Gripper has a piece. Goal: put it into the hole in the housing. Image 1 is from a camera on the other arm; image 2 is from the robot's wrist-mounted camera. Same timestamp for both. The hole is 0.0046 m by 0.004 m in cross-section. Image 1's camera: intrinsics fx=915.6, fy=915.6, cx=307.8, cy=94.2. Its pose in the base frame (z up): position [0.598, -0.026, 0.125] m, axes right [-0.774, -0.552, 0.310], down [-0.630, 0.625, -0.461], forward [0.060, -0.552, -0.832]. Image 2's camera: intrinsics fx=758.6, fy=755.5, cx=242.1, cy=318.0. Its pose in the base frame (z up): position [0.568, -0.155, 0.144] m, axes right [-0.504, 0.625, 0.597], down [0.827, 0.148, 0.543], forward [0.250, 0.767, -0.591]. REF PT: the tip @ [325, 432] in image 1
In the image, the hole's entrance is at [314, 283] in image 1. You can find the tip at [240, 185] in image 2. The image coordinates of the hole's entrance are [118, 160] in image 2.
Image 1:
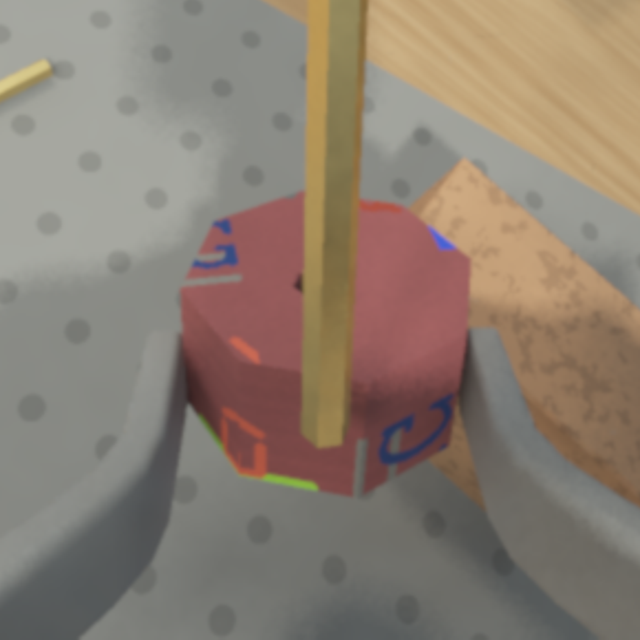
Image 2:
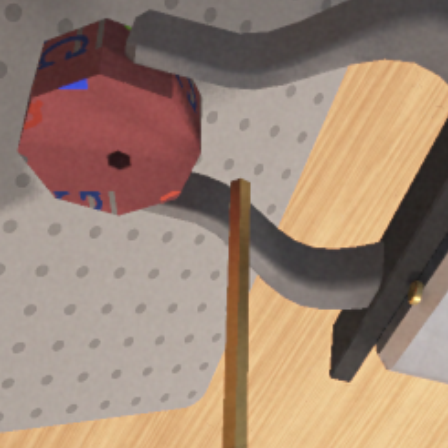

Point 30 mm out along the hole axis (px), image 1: [326, 27]
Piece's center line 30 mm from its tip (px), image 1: [334, 117]
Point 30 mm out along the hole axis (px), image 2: [106, 290]
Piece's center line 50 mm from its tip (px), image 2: [234, 427]
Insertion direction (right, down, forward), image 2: [-0.03, -0.81, 0.59]
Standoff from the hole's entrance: 2 mm
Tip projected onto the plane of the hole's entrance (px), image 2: [239, 176]
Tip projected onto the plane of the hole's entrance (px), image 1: [324, 451]
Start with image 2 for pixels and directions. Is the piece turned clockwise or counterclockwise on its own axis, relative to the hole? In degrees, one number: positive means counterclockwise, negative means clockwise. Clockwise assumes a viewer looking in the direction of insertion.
-1
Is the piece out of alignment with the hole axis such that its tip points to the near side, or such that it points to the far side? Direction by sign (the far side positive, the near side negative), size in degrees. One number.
-1
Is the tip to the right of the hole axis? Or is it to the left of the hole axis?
Right
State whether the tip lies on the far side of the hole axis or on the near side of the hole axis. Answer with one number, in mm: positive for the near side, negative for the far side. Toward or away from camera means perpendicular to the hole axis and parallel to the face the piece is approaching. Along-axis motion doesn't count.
-3
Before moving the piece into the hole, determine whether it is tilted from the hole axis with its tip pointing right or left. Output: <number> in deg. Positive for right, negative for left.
3
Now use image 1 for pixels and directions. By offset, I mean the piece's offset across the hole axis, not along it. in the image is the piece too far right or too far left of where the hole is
too far right
